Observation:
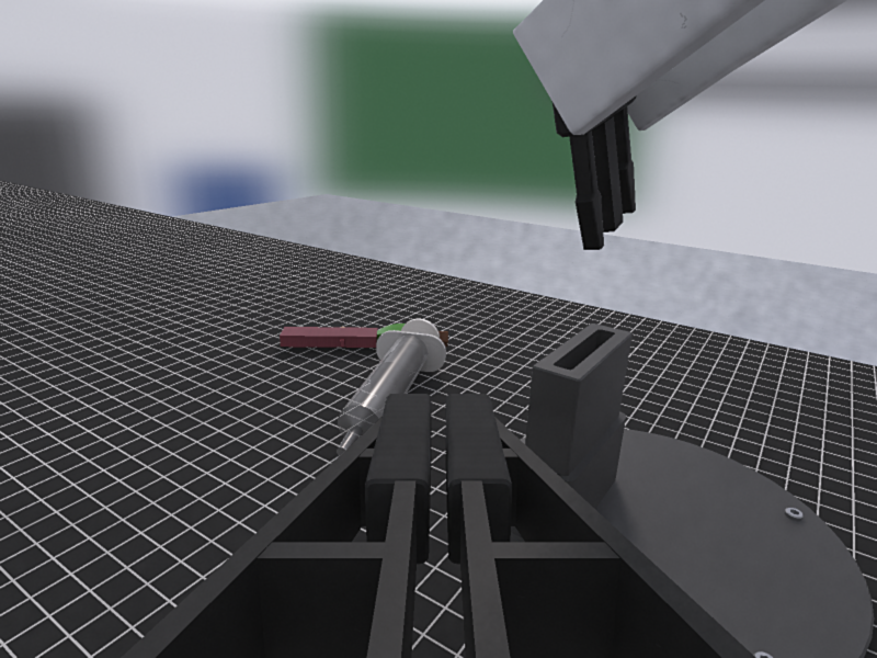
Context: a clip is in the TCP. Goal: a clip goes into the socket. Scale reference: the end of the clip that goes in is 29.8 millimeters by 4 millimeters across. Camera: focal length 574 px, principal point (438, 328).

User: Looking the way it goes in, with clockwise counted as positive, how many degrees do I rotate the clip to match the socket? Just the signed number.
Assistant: +2
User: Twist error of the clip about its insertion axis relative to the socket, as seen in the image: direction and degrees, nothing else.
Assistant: counterclockwise 2°
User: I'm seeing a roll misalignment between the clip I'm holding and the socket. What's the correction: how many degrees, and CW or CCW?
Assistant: 2° CW
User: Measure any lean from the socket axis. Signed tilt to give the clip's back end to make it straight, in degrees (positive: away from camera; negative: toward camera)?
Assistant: +9°
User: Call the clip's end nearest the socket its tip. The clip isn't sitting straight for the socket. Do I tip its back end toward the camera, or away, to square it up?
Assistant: Away
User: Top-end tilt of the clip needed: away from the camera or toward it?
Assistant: The top end needs tilting 9° away from the camera.
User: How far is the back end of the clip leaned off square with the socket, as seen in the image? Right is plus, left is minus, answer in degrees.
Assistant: -13°
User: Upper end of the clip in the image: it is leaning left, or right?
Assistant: left
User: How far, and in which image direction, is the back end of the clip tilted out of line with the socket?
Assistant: 13° to the left
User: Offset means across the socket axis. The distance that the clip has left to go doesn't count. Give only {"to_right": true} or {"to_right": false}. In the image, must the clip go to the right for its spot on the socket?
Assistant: {"to_right": false}
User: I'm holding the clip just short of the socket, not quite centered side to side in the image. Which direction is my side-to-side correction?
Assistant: Leftward.
